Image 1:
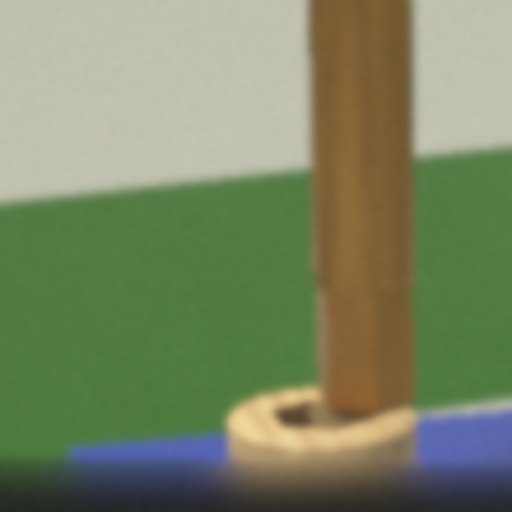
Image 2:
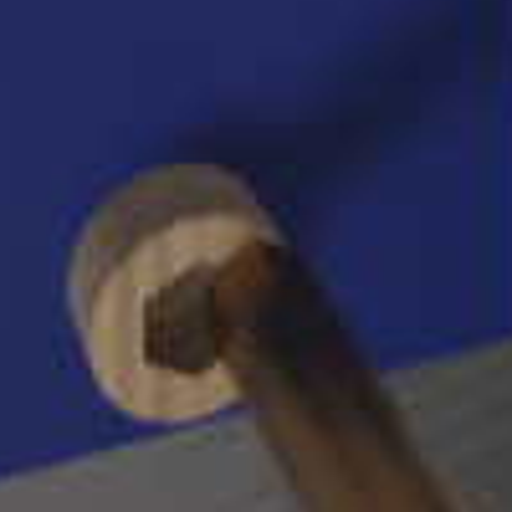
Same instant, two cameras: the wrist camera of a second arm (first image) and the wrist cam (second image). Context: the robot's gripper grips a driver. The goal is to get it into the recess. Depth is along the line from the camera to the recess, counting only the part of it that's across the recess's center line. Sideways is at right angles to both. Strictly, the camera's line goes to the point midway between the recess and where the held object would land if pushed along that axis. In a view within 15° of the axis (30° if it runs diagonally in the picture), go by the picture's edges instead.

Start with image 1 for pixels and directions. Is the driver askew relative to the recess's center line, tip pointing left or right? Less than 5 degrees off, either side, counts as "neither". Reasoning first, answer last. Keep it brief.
Tip at x=365, y=404
30 mm back along its center line: x=360, y=22
If it were straight, that would be at x=360, y=22
The difference has a component of 0.0 px left
At about 13.19 px/mm, that's 0.0 / 13.19 = 0.0 mm
Its tail end leans asin(0.0 / 30) = 0° that way
=> neither

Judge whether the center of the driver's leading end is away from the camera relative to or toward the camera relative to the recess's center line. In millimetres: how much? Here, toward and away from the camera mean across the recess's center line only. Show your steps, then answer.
Image 1: tip at x=365, y=404, recess at x=322, y=414
Image 2: tip at x=251, y=288, recess at x=198, y=319
Let g be the gap along the axis, d the offset away from image 1's camera, and s the offset to the right in image 1
s ≈ 3.5 mm
In image 1 it looks 0.8 mm out along the axis: 0.96 g + 0.3 d = 0.8
In image 2 it looks 0.3 mm out along the axis: 0.47 g - 0.71 d + 0.53 s = 0.3
Solving: g = 0.1 mm, d = 2.3 mm
=> Away, 2.3 mm

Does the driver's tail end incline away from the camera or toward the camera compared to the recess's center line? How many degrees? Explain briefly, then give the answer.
Tip at x=365, y=404
30 mm back along its center line: x=360, y=22
If it were straight, that would be at x=360, y=22
The difference has a component of 0.0 px toward the camera
At about 2.18 px/mm, that's 0.0 / 2.18 = 0.0 mm
Its tail end leans asin(0.0 / 30) = 0° that way
=> 0 degrees

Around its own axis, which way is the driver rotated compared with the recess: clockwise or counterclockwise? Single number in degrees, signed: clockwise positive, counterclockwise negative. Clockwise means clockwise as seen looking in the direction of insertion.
1

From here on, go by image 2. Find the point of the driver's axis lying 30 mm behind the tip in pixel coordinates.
x=367, y=490

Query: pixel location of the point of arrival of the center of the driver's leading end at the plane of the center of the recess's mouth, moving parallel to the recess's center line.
x=251, y=287

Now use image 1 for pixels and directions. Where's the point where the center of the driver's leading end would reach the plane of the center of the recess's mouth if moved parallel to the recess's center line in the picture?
x=365, y=405
